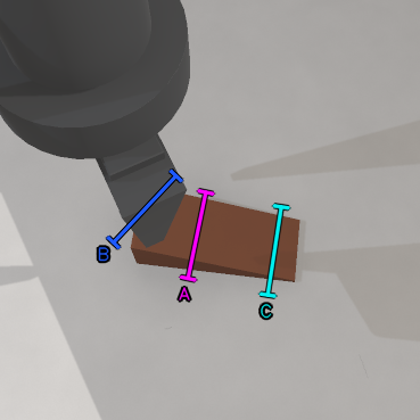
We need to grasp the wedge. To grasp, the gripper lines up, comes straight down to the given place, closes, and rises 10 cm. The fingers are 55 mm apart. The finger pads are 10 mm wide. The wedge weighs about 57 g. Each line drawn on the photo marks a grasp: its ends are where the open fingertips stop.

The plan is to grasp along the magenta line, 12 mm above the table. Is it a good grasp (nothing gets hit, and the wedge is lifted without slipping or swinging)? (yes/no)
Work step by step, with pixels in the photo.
Open fingertips: (188, 278) and (205, 192)
Way in: clear.
The fingers overlap it by 10 mm from their tips.
Width at the pads: 39 mm
Once gripped, the pads press on it head-on.
Weight: about 57 g
Center of mass: (197, 234), 1 mm horizontally from the middle of where it's gripped
The pads can hold that.
Answer: yes
